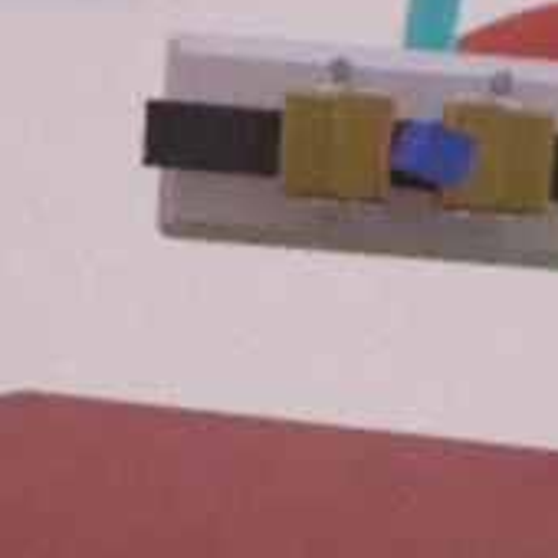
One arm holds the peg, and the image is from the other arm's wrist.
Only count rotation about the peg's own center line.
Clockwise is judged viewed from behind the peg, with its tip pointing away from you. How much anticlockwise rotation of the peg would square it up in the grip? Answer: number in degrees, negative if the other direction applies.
-17
